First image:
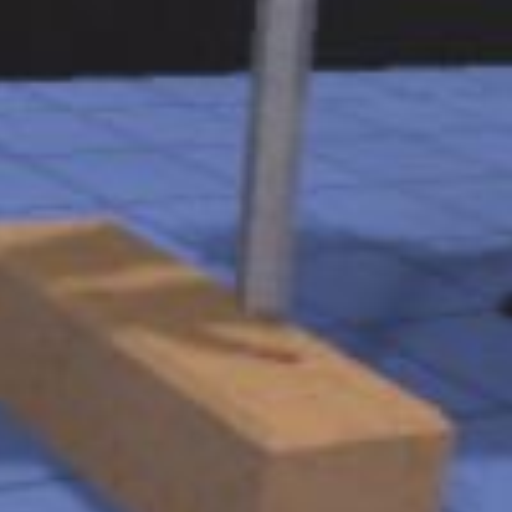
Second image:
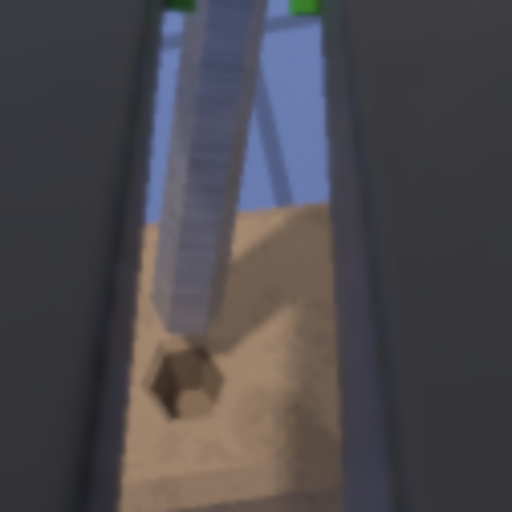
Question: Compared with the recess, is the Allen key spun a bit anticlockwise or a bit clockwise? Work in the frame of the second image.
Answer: clockwise
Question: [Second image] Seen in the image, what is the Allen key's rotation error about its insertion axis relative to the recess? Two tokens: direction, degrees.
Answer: clockwise 9.1
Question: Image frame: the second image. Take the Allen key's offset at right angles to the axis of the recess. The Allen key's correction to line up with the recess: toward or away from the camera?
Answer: Toward
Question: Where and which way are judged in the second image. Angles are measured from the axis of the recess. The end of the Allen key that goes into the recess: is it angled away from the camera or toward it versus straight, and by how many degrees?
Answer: Toward the camera, 2.2°
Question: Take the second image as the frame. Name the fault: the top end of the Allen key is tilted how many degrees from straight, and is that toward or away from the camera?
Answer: 2.2 degrees away from the camera
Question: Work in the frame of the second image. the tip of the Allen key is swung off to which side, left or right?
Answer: left
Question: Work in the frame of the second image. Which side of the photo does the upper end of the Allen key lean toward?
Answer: The right.
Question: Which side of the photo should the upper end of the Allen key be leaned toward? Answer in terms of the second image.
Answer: The left.
